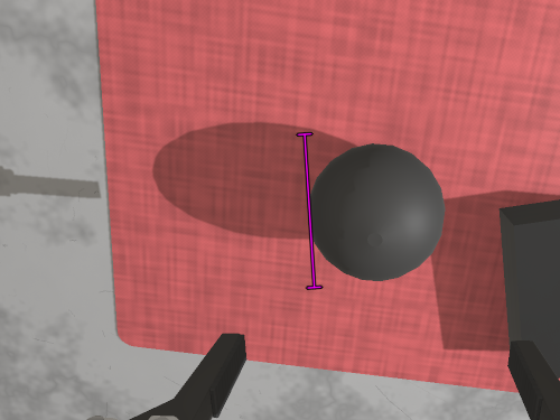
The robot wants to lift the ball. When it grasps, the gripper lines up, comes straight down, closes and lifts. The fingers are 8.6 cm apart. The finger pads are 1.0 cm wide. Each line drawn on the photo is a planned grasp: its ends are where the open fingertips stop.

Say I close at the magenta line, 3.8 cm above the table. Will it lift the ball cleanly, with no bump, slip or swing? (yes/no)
no
